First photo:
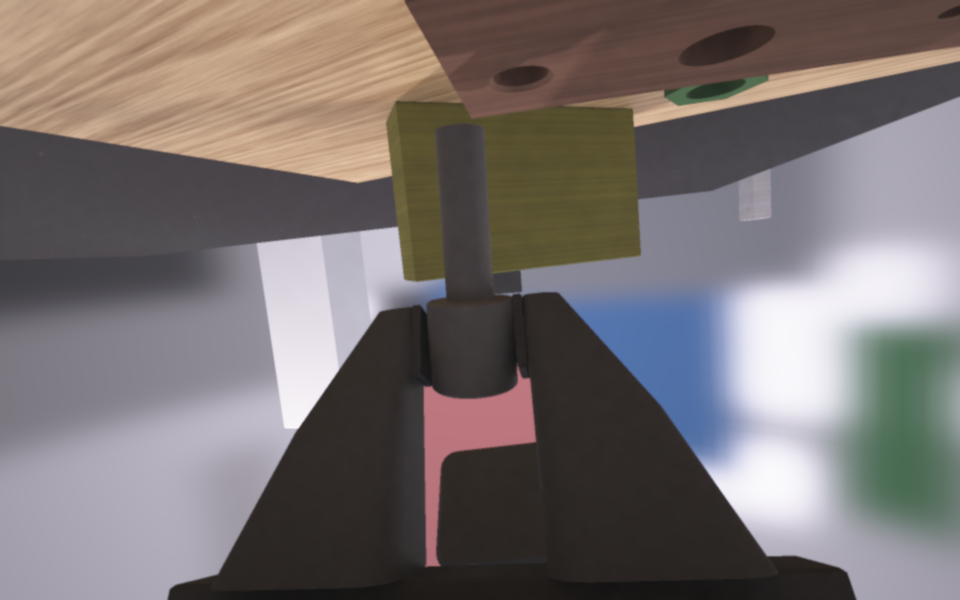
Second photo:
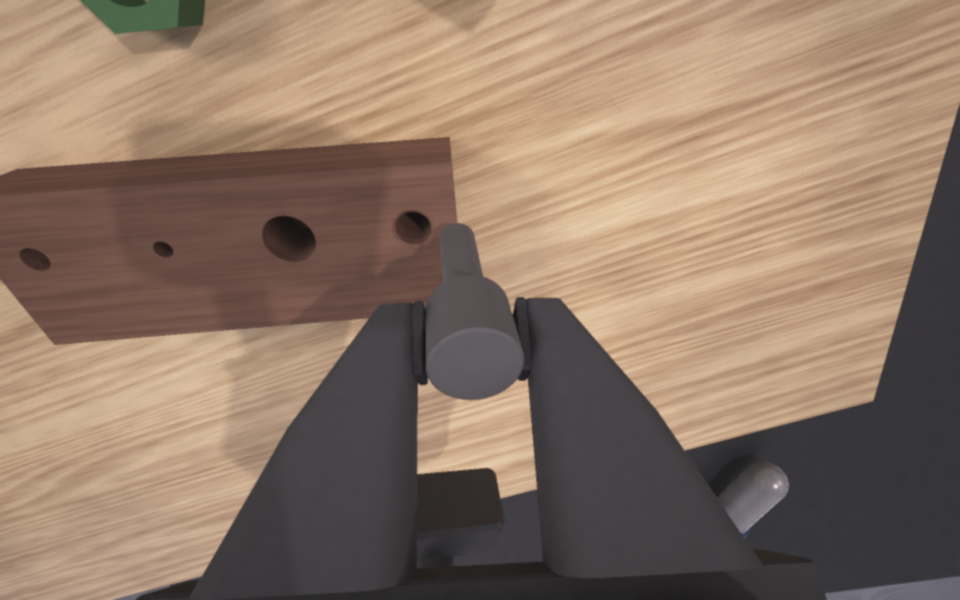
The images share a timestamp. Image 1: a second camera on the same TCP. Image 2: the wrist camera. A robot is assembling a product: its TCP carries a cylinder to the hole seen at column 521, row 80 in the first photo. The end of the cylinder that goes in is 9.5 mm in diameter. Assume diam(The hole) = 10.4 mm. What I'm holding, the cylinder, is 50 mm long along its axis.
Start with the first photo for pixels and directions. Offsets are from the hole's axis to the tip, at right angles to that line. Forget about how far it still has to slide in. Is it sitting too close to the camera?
No

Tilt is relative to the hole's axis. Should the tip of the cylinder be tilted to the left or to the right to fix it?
The tip should be tilted to the left.

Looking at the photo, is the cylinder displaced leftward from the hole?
Yes
